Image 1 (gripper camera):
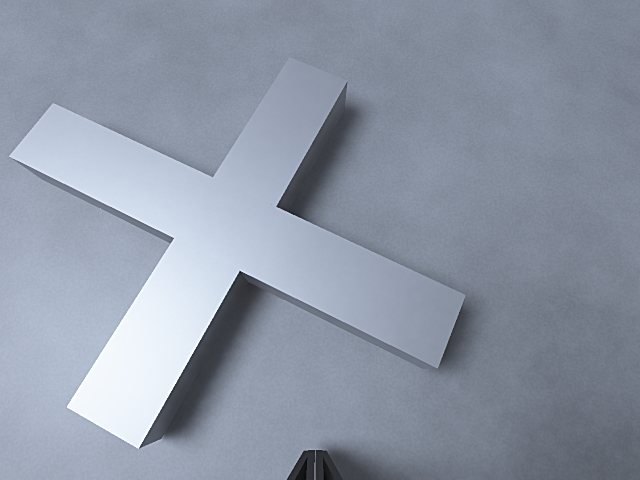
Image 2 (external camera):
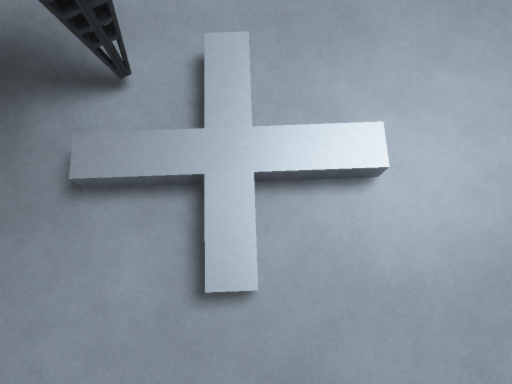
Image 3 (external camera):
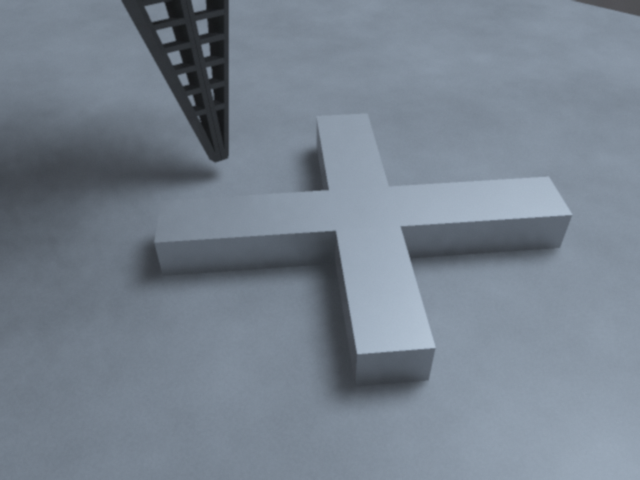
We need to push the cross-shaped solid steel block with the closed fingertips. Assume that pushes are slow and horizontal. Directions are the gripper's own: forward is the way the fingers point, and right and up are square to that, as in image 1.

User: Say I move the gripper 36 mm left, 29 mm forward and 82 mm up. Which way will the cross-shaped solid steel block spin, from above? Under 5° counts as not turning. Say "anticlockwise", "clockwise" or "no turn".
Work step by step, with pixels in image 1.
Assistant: The push goes from [315, 463] to [215, 185].
In image 1, it goes mostly up.
The center of mass is at [231, 231].
The push's line passes through the center of mass.
Pushing up, through the center of mass, slides it with almost no turn.
Answer: no turn
